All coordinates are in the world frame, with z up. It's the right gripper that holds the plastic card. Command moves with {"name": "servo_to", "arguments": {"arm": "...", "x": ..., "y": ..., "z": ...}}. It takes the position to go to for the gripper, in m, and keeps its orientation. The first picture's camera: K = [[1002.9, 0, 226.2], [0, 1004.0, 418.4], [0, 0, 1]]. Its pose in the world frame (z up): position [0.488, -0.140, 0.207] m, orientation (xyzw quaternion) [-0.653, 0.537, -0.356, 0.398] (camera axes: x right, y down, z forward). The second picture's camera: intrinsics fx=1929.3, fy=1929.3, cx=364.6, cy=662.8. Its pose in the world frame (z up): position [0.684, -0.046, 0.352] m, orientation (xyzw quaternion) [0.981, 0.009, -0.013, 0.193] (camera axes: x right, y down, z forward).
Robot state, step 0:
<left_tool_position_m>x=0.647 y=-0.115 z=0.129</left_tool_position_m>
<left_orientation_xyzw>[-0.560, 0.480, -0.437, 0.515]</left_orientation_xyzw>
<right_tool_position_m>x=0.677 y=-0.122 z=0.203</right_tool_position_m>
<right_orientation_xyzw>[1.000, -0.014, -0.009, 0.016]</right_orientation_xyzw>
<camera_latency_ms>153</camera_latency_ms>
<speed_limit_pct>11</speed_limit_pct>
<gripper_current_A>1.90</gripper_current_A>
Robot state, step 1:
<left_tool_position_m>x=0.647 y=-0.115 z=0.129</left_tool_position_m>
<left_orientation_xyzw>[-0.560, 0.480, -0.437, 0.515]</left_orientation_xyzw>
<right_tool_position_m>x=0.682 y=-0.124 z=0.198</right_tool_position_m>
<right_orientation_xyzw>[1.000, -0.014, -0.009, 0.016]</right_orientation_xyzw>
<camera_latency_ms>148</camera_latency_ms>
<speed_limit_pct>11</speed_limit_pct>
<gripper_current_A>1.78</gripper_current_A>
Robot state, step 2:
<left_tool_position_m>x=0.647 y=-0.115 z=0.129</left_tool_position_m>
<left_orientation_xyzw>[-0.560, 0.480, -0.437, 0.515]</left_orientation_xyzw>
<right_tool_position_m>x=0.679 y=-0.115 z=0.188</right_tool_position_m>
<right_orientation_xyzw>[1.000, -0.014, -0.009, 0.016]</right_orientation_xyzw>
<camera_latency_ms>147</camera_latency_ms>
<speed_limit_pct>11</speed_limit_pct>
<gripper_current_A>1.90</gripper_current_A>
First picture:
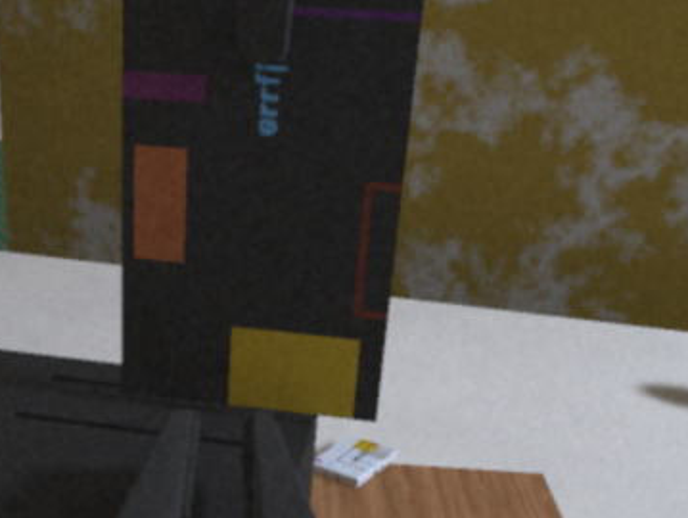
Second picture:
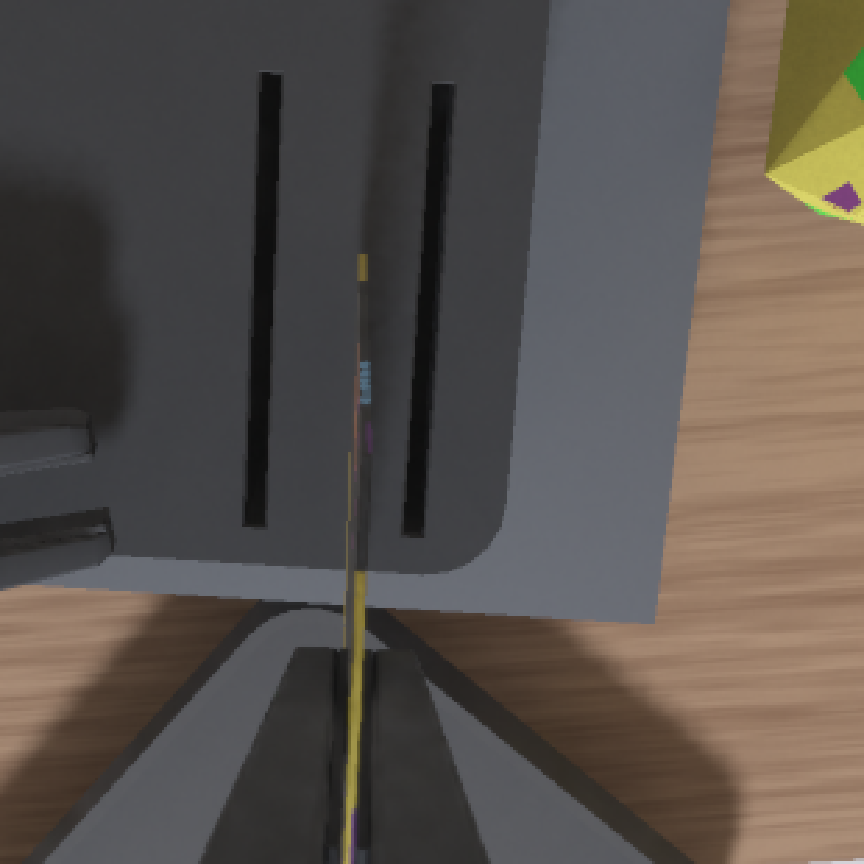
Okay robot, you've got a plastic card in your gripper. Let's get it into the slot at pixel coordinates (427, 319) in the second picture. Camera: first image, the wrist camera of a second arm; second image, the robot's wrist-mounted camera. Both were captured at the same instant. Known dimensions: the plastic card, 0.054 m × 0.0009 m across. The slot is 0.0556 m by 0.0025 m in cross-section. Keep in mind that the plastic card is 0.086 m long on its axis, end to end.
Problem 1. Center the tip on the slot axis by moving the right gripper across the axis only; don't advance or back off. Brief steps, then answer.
Now at x=0.679 y=-0.115 z=0.188
Move by x=0.009 y=0.019 z=0.000
x: 0.679 + 0.009 = 0.688
y: -0.115 + 0.019 = -0.096
z: 0.188 + 0.000 = 0.188
Final answer: {"name": "servo_to", "arguments": {"arm": "right", "x": 0.688, "y": -0.096, "z": 0.188}}
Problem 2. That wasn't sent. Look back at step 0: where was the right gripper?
x=0.677 y=-0.122 z=0.203
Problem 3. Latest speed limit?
11%
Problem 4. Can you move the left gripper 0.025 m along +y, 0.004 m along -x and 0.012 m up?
{"name": "servo_to", "arguments": {"arm": "left", "x": 0.643, "y": -0.090, "z": 0.141}}
